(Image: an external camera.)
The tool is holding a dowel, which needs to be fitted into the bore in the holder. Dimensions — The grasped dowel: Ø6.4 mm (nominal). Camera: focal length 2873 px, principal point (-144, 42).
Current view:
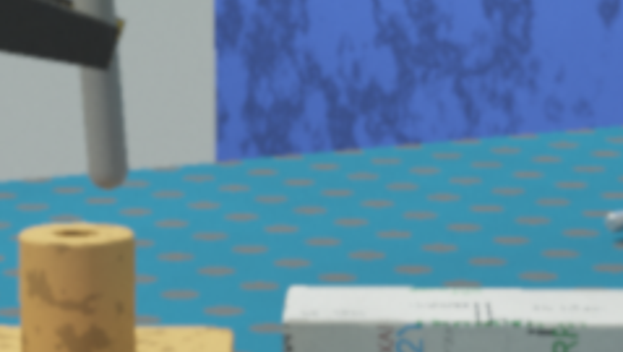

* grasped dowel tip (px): (109, 189)
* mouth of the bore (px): (76, 233)
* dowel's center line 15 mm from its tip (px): (101, 94)
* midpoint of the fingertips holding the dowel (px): (117, 45)
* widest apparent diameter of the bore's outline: 46 px
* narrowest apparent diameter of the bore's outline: 8 px
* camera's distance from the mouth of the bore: 45.4 cm
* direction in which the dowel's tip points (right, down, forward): [0.09, 1.00, 0.05]
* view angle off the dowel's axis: 84°
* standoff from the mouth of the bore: 6.9 mm

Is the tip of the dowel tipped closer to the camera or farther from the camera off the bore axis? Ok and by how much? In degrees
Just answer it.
3° closer

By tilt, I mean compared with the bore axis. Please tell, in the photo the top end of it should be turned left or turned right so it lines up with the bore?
right

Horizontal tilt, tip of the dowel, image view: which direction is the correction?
Left

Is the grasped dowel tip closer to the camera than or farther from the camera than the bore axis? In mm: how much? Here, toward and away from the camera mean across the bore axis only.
Hard to tell from this view: somewhere between 7.0 mm closer and 3.0 mm farther. I'd look again from closer, or from another side.
